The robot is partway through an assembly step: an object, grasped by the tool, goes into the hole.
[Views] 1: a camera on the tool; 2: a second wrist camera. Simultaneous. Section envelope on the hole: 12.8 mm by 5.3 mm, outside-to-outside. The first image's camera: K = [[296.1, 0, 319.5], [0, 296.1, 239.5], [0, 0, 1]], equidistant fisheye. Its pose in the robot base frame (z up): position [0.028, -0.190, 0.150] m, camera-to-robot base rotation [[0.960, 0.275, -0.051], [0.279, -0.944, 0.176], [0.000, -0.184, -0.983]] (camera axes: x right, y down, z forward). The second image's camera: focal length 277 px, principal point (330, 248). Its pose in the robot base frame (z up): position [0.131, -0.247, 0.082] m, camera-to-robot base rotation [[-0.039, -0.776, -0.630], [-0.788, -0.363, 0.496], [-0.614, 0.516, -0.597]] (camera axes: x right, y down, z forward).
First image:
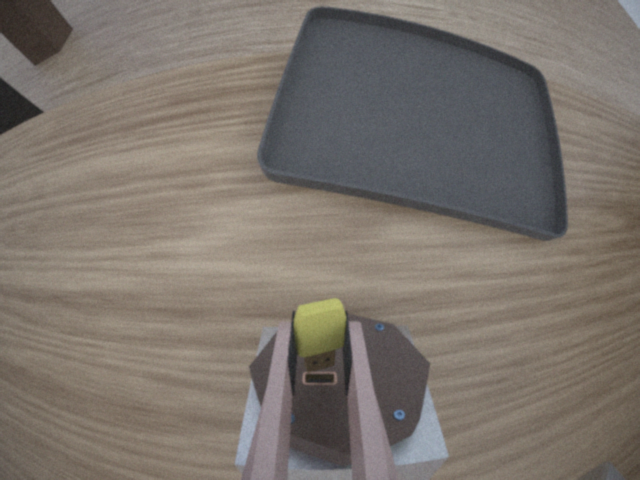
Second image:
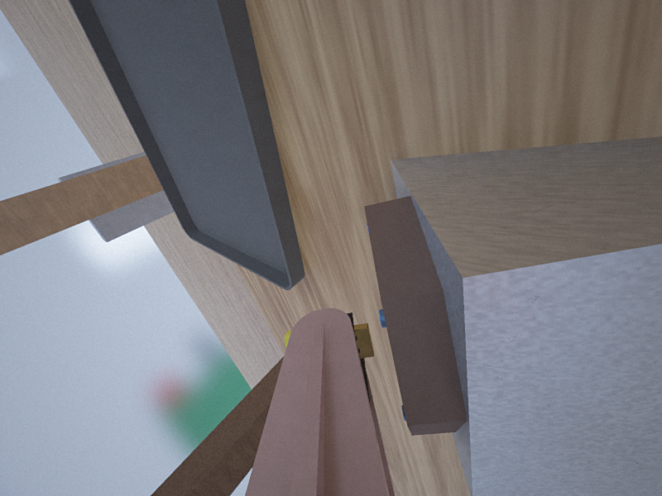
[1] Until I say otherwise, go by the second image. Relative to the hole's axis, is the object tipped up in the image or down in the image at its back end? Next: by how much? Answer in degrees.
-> 0 degrees

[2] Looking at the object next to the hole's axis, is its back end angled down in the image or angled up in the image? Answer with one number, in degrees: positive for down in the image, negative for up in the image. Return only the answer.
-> 0

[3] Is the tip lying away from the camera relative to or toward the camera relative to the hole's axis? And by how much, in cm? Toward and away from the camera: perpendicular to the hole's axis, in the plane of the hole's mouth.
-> 0.0 cm

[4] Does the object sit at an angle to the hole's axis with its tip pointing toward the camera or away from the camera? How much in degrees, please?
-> away, 1 degree

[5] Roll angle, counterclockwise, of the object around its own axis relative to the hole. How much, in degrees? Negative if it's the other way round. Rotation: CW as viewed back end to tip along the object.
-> 20

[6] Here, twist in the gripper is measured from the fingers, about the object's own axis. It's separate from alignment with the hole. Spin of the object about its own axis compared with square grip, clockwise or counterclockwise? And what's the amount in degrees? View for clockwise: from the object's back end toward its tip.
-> counterclockwise, 20 degrees

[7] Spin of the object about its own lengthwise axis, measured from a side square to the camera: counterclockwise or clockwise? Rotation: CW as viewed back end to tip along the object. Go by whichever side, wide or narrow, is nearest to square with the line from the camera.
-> clockwise

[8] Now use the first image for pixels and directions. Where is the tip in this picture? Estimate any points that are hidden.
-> (319, 365)

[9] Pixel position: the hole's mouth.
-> (319, 378)

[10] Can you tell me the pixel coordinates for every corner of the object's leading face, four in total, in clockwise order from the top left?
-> (304, 365), (330, 358), (334, 366), (307, 373)

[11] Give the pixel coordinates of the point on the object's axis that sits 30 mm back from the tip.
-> (320, 312)

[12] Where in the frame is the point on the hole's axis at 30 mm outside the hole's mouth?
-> (319, 329)

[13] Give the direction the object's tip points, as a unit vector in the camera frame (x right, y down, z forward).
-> [-0.01, 0.89, 0.45]

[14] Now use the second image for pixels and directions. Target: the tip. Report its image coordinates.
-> (371, 339)

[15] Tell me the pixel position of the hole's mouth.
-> (392, 337)

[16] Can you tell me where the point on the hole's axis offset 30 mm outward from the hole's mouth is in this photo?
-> (316, 347)

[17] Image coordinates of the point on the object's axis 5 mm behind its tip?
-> (358, 341)

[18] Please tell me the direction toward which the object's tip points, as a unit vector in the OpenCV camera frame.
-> [0.97, -0.20, -0.15]

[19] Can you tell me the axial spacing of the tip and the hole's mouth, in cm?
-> 0.8 cm

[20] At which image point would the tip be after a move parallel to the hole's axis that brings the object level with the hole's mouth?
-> (392, 336)

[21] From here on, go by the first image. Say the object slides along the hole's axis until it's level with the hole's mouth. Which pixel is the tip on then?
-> (319, 377)

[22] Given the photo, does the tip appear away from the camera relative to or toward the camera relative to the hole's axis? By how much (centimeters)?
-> 0.0 cm
